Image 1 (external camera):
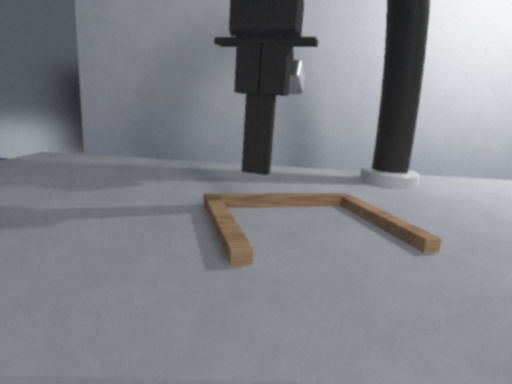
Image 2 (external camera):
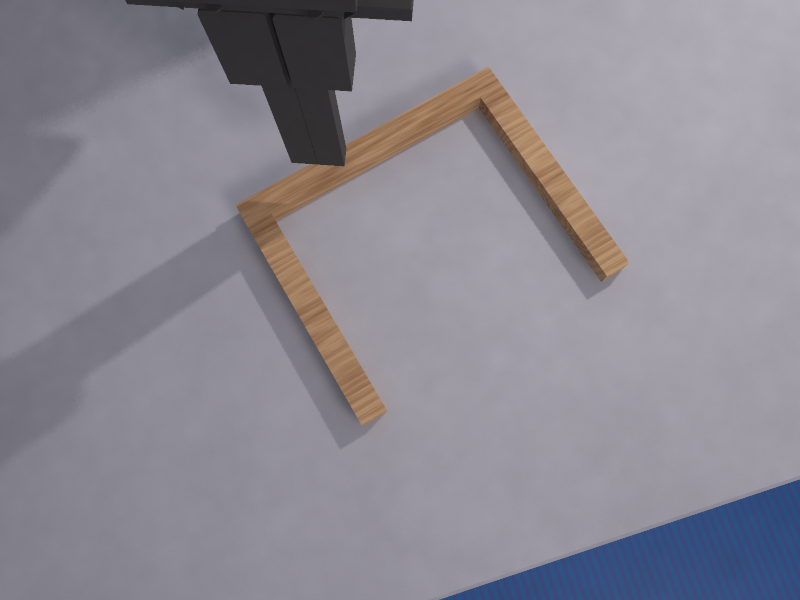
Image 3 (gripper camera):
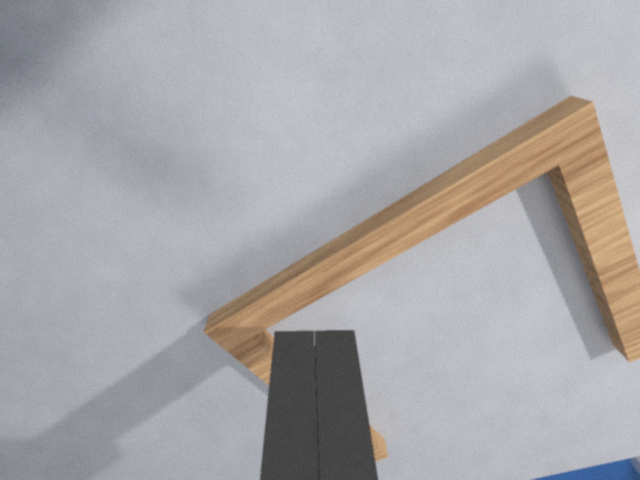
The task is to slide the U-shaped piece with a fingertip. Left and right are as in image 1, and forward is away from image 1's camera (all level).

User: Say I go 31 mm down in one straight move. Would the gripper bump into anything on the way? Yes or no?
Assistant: Yes
